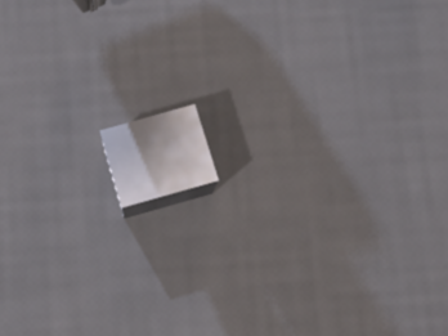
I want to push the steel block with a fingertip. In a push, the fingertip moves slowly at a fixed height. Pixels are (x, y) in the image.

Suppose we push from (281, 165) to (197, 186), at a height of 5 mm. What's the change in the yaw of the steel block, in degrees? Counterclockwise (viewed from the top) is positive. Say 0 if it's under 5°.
-16
